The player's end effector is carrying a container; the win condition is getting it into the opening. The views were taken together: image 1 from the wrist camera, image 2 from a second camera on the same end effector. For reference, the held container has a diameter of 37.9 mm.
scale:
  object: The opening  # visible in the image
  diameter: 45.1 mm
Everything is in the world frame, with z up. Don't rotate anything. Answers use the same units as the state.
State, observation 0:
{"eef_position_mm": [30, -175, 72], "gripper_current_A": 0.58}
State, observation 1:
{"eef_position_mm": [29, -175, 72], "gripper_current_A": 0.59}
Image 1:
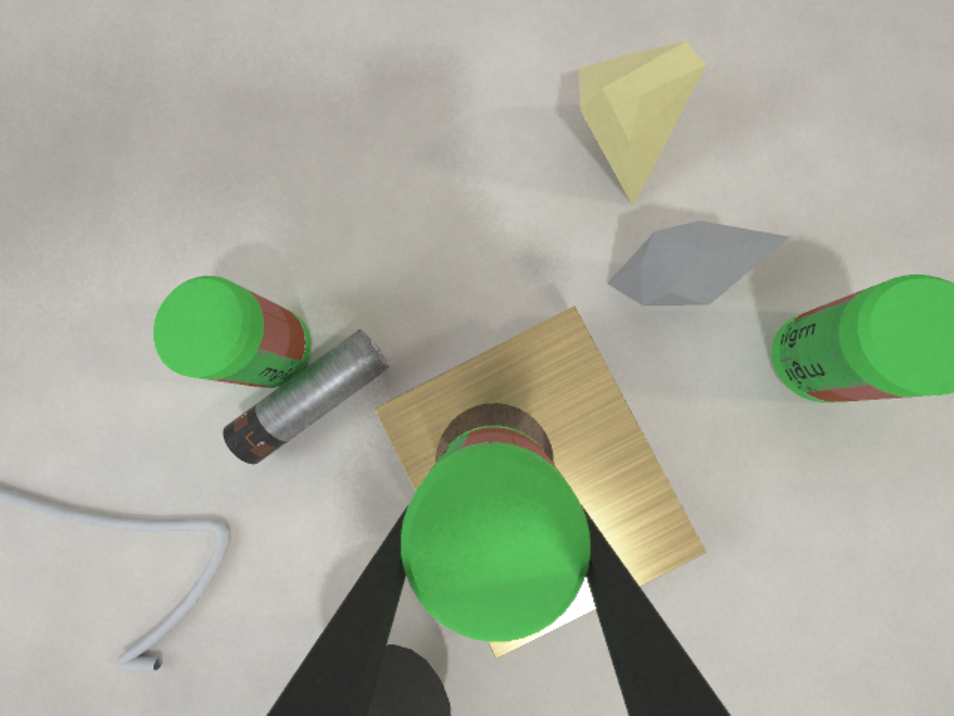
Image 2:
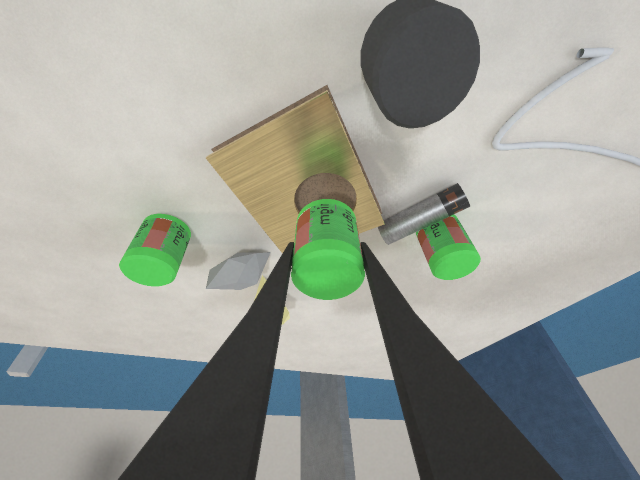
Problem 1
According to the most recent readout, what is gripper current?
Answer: 0.59 A
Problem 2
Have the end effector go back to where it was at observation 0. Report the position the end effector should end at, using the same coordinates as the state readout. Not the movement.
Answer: [30, -175, 72]
